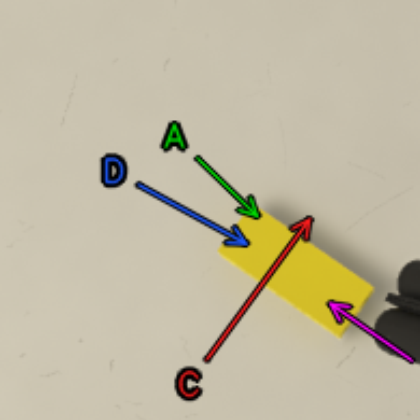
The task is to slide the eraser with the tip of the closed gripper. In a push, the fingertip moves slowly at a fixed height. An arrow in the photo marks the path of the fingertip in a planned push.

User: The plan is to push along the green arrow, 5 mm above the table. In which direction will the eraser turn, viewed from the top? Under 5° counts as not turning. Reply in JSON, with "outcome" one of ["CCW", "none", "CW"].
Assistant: {"outcome": "none"}
